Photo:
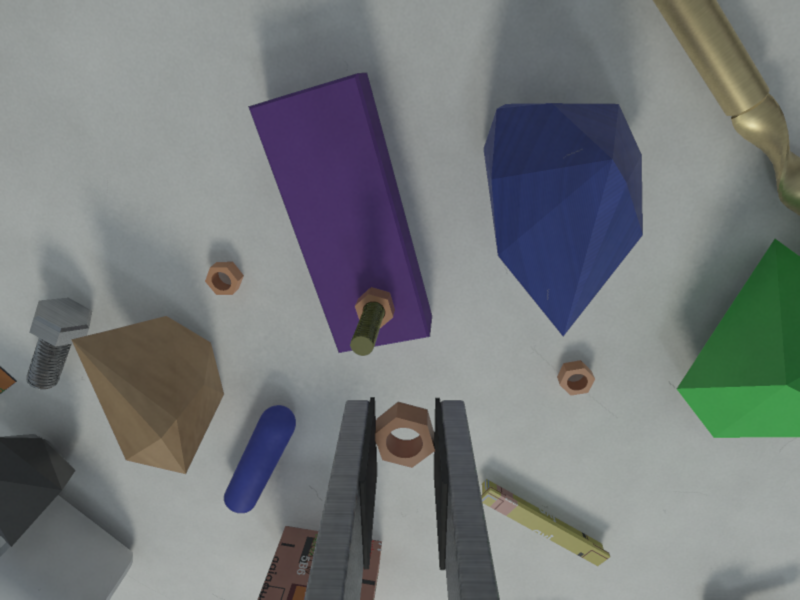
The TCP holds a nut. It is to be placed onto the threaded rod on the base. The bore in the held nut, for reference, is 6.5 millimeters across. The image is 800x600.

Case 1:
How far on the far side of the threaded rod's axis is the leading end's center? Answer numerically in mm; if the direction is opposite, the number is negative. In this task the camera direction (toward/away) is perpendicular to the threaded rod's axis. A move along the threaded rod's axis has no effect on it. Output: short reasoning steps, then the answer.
Leading end at [405, 425], threaded rod at [361, 346]
Gap along the axis ≈ 30.5 mm
Pushed straight on, it lands at [418, 341]
Its miss has a component of 18.7 px nearer to the camera
Scale that way ≈ 3.53 px/mm
Offset = 18.7 / 3.53 = 5.3 mm
=> -5.3
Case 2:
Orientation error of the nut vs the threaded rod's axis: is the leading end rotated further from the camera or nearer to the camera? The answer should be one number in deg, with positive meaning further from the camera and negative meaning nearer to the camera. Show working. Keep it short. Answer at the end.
If it were straight, the nut would be seen about 40° from end-on
It's seen about 37° from end-on
Its tail end leans 40 - 37 = 3° nearer to the camera, so its leading end points further from the camera
=> 3
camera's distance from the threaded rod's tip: 12.1 cm
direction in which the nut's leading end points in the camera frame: [0.06, -0.38, 0.92]
